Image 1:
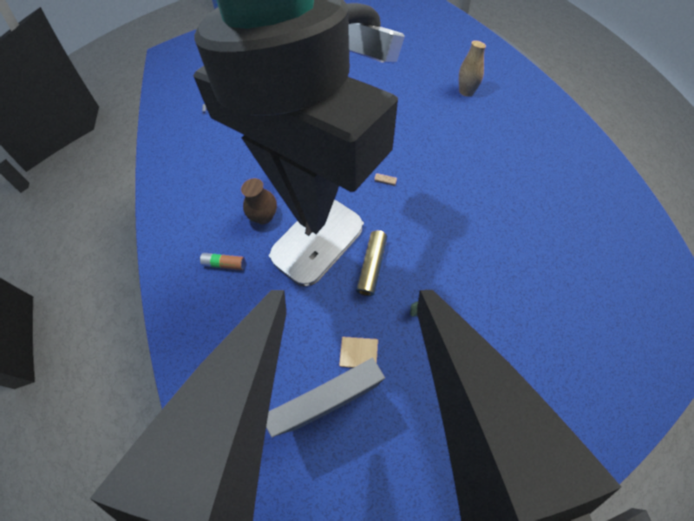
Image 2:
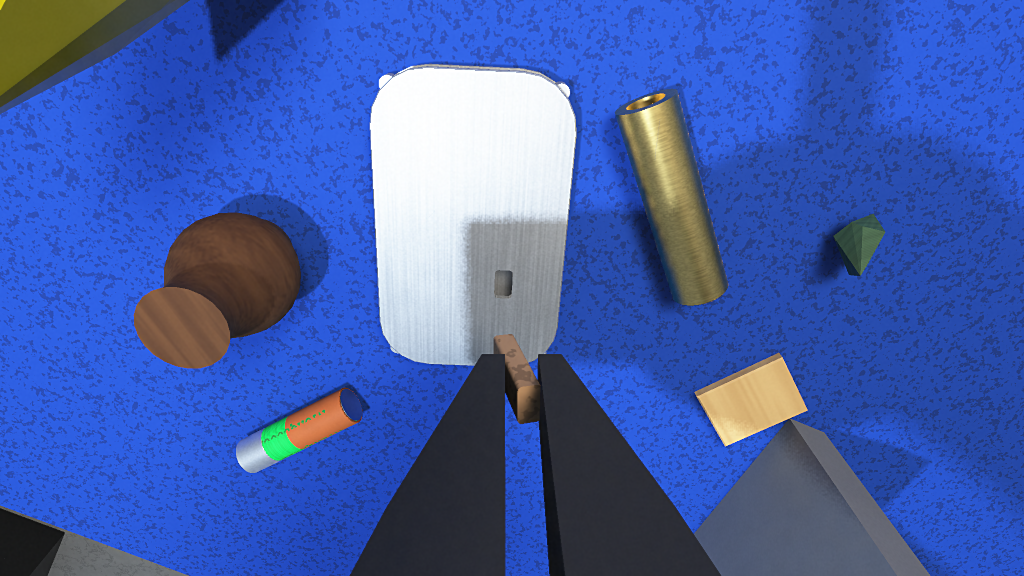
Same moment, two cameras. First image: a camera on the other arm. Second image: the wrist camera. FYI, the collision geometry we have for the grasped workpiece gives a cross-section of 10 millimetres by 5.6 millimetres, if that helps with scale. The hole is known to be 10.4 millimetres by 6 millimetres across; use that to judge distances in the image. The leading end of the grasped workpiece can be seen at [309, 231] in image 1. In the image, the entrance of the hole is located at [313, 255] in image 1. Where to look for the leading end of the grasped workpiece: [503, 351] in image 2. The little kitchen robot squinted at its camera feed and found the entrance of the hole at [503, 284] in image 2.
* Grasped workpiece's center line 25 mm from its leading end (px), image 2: [528, 403]
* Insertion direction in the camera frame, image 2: [0.00, -0.44, 0.90]
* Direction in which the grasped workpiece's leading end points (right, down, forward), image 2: [-0.23, -0.38, 0.89]
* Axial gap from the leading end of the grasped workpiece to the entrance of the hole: 46.2 mm
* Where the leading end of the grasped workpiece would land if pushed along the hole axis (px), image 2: [503, 278]
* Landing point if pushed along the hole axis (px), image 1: [315, 253]
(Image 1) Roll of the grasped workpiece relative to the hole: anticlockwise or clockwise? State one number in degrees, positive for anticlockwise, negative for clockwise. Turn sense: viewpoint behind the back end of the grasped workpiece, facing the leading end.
3
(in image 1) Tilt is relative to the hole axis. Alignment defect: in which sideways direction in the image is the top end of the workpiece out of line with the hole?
Right
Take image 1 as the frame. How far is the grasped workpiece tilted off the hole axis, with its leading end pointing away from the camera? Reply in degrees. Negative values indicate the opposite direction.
9
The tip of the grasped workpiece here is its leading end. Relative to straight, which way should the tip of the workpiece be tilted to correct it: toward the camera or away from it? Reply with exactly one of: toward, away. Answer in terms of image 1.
toward
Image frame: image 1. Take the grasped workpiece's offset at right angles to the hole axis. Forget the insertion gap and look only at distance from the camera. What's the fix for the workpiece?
Move it toward the camera.
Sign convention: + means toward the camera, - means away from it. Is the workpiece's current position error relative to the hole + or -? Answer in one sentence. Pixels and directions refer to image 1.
The error is -.
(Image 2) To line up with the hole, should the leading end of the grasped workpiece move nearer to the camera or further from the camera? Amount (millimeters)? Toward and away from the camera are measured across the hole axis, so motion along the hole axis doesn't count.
Further, 2.3 mm
